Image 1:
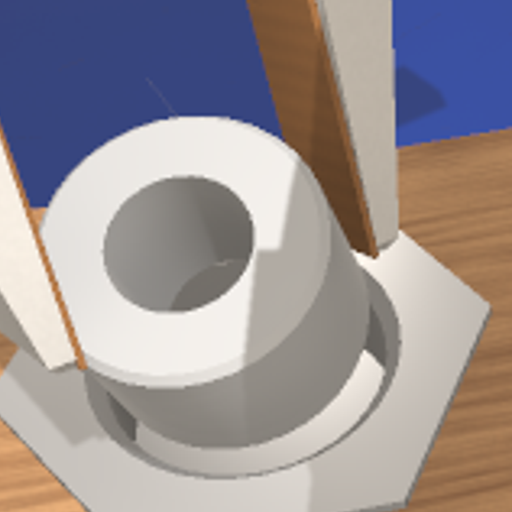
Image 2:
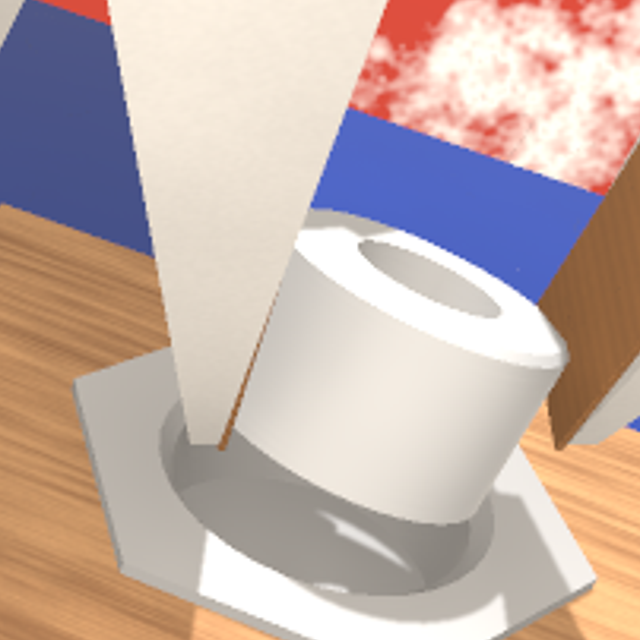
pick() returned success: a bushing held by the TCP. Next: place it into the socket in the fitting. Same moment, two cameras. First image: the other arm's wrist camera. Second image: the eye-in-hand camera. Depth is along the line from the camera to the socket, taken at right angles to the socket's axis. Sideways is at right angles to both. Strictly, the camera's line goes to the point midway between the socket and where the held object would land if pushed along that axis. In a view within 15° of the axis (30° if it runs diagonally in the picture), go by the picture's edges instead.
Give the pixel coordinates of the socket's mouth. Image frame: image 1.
x=244, y=351
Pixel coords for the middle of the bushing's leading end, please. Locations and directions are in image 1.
x=234, y=321
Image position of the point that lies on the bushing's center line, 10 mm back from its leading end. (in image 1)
x=207, y=284
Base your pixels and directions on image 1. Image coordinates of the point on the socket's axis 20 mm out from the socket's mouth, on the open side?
x=206, y=236
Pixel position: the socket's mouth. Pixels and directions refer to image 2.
x=326, y=474
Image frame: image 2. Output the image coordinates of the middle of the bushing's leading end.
x=341, y=436
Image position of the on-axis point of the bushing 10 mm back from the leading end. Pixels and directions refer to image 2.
x=384, y=359
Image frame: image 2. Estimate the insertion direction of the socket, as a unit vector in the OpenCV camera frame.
[-0.16, 0.77, 0.62]
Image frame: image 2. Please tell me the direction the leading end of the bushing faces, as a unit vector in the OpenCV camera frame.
[-0.36, 0.83, 0.43]
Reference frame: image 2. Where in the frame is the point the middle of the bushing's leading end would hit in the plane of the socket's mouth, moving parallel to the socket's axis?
x=326, y=474
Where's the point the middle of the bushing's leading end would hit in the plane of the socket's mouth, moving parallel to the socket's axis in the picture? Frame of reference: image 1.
x=244, y=351
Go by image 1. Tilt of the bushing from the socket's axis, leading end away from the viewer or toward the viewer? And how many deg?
14° away
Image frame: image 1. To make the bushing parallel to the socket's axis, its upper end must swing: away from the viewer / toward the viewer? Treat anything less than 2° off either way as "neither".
away
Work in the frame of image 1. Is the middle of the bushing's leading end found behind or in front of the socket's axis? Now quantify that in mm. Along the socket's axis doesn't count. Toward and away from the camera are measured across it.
0 mm
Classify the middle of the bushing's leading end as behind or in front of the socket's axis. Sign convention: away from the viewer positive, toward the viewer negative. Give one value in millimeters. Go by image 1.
0
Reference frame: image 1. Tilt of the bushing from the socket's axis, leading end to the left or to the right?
right
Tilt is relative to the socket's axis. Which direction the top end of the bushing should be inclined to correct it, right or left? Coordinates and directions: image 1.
It should be inclined to the right.
